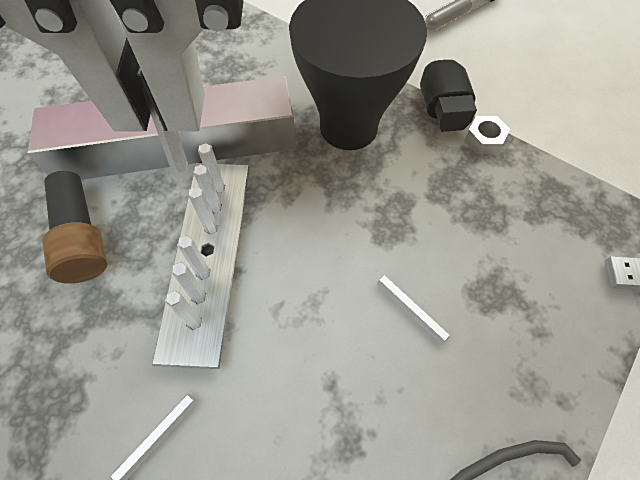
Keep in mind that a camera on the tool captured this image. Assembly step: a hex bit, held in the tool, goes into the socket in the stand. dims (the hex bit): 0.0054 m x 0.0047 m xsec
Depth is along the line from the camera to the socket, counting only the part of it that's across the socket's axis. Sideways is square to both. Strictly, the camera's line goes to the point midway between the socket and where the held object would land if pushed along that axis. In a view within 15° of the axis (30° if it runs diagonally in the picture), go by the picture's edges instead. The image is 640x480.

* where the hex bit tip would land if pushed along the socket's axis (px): [213, 239]
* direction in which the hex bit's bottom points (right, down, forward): [0.00, 0.61, 0.79]
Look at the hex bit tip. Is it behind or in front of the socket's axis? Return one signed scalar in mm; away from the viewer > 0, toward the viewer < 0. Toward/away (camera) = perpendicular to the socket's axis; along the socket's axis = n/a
2.9
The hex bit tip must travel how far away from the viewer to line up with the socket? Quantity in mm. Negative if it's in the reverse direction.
-2.9
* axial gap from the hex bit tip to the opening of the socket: 49.1 mm
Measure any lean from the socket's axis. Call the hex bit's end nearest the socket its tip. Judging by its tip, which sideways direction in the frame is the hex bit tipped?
Left
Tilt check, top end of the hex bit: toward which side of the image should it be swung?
Left
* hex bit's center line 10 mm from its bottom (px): [171, 142]
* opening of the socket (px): [207, 249]
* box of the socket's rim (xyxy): [200, 243, 213, 255]
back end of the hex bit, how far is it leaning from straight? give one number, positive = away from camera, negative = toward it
+9°
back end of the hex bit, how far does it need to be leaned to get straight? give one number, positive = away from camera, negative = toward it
-9°
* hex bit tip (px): [179, 167]
